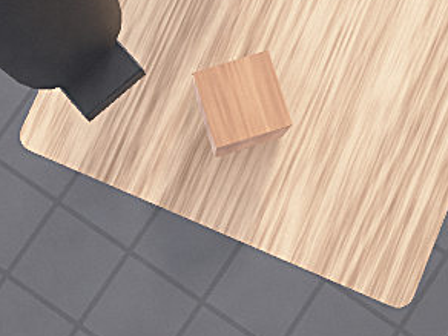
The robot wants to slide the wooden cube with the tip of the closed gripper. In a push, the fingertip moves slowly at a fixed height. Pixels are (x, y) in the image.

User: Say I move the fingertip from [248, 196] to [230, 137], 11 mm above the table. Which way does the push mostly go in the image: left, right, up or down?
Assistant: up

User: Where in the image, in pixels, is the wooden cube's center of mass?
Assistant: [240, 107]

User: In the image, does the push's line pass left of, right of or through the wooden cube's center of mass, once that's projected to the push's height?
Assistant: Left of it

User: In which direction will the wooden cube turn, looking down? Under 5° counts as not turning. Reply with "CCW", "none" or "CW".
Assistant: CW
